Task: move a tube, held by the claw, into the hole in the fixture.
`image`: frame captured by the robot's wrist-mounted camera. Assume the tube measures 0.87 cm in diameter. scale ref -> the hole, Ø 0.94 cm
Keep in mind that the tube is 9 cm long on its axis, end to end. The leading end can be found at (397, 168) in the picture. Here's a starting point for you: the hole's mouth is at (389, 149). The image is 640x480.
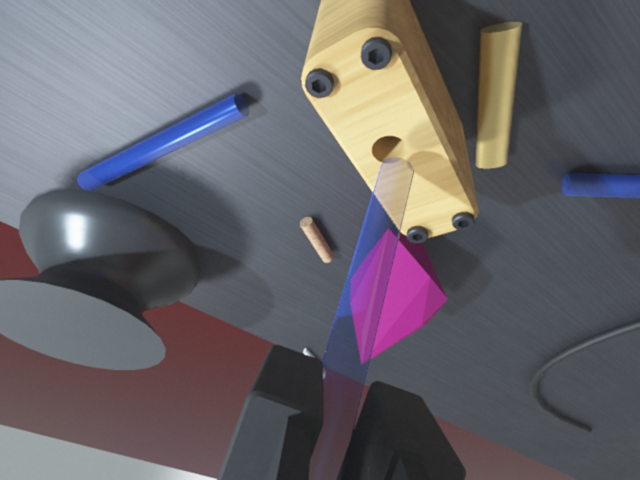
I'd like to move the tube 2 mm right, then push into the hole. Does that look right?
No. That move goes the wrong way. Tilt the tube's rear end 12 degrees right and 4 degrees toward the camera, pivoting on its leading end. Shift the tube 2 mm left. Then guide it straight in.
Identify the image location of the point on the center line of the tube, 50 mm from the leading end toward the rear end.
(348, 351)
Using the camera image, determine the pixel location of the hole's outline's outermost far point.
(389, 163)
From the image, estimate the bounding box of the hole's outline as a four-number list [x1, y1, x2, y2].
[371, 135, 406, 163]
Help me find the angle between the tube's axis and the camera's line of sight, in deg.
46 degrees
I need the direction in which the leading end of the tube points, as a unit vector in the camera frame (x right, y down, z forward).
[0.28, -0.79, 0.54]
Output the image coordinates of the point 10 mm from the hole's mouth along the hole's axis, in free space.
(389, 174)
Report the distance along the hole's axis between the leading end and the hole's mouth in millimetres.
7 mm
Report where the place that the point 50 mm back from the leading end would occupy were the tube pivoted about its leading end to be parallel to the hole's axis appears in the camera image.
(401, 349)
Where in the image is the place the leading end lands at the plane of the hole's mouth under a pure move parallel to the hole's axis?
(397, 150)
